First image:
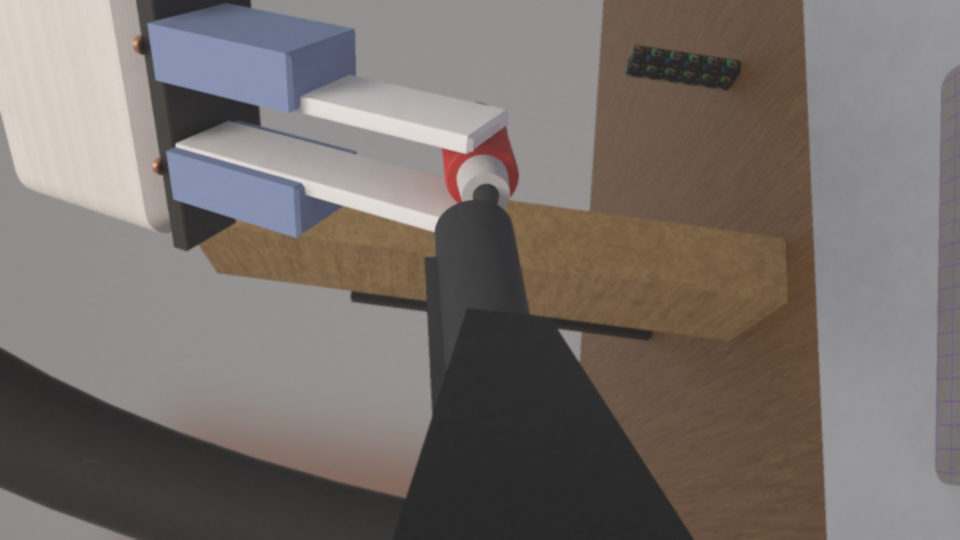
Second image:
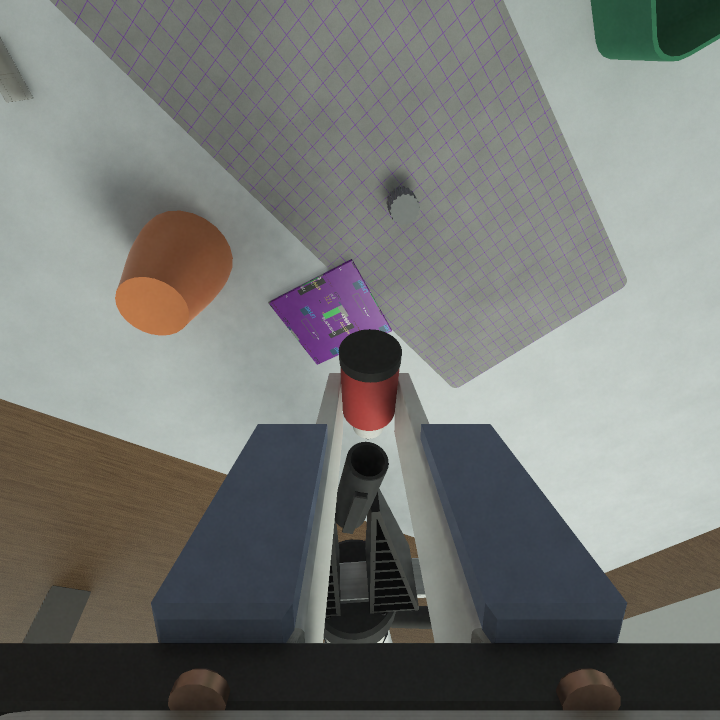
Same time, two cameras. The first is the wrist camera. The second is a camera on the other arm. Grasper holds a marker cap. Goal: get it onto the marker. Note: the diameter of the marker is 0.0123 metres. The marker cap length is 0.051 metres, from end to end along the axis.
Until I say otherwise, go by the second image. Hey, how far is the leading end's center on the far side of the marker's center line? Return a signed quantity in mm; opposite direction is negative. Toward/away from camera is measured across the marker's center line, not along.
-4.1

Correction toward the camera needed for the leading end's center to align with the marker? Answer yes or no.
No

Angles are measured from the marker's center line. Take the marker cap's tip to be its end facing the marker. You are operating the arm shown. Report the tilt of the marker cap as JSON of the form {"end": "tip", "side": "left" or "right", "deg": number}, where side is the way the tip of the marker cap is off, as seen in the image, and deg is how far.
{"end": "tip", "side": "right", "deg": 9.3}

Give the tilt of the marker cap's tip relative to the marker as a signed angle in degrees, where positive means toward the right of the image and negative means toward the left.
+9.3°

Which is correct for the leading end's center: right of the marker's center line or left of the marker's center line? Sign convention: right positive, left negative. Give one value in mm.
0.2
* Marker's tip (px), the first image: (488, 208)
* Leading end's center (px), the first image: (473, 231)
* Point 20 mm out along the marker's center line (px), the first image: (497, 253)
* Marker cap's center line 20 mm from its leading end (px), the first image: (482, 295)
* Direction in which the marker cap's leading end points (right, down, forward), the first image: [-0.08, -0.65, 0.76]
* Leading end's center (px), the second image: (367, 460)
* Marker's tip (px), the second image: (368, 435)
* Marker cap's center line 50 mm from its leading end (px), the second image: (349, 511)
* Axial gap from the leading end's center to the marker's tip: 11.1 mm
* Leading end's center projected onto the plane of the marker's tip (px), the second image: (368, 444)
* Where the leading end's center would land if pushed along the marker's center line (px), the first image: (469, 207)
